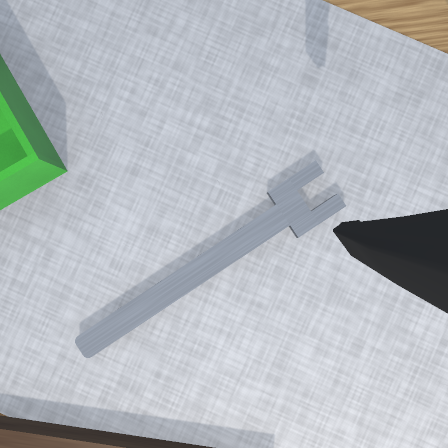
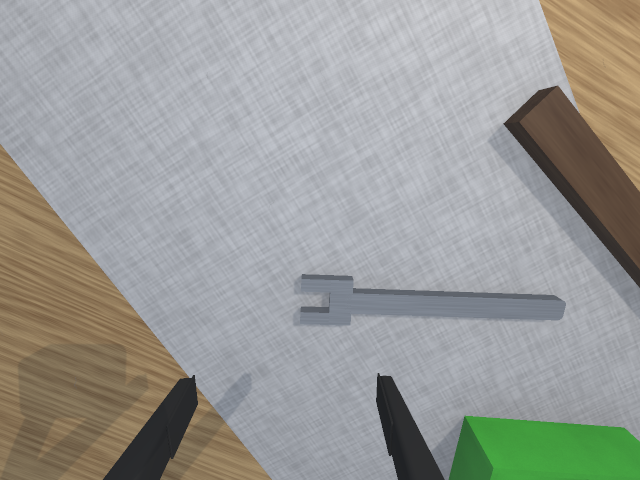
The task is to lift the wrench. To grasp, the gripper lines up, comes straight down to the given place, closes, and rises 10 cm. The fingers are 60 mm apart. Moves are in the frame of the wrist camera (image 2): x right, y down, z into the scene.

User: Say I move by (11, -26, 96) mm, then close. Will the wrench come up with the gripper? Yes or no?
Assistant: Yes

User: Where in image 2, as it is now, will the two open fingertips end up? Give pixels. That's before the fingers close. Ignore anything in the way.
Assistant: (270, 278) and (368, 278)

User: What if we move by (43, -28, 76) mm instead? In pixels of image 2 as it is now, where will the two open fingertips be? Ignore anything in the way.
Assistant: (323, 278) and (431, 277)

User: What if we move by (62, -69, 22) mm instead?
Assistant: (372, 192) and (522, 191)

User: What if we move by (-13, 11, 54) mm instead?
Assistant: (208, 364) and (331, 362)

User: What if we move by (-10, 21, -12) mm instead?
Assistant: (149, 476) and (350, 473)

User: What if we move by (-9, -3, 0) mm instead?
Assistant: (169, 379) and (350, 377)

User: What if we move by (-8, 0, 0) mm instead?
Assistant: (171, 389) and (351, 387)

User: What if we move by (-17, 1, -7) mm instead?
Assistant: (134, 402) and (326, 399)
